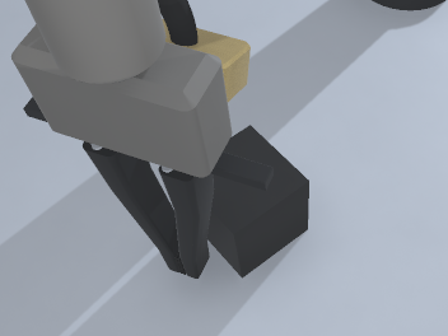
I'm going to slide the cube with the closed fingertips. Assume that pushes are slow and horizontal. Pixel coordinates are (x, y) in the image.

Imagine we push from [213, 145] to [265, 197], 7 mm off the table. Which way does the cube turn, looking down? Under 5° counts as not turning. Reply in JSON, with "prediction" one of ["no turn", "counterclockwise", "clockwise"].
{"prediction": "clockwise"}
